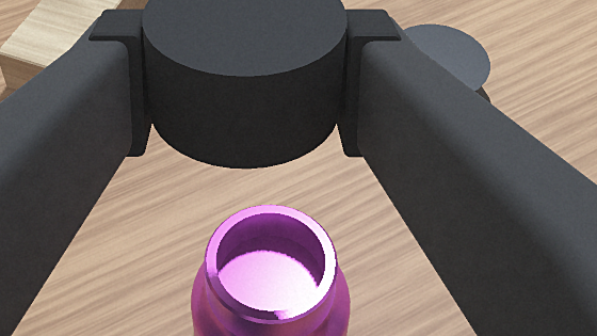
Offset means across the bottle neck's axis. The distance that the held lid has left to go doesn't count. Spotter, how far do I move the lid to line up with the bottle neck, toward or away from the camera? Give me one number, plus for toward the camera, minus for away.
+2.7 mm
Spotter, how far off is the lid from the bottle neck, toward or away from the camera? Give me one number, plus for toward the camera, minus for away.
-2.7 mm
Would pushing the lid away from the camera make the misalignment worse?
Yes
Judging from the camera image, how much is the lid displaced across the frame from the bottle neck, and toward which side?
5.5 mm toward the left
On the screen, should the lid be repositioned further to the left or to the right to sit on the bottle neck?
It should be repositioned further to the right.
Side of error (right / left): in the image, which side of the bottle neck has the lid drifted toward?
Left
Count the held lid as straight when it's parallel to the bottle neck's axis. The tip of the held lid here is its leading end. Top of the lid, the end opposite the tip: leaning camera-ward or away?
Away
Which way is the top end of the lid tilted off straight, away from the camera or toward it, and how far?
Away from the camera, 10 degrees
